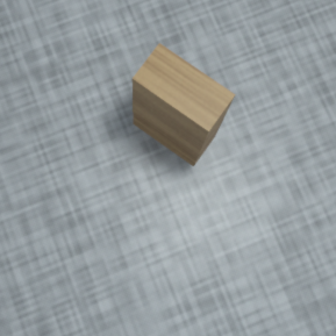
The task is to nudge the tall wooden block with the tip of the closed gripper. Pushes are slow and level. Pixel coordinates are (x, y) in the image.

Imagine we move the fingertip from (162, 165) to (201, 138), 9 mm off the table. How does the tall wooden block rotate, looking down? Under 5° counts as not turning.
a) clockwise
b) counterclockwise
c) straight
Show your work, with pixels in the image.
In the image, it goes mostly right.
The center of mass is at (178, 111). Projected to the push's height, it's at (174, 127).
The push's line passes below the center of mass.
Pushing right, below the center of mass, turns it counterclockwise.
Answer: b
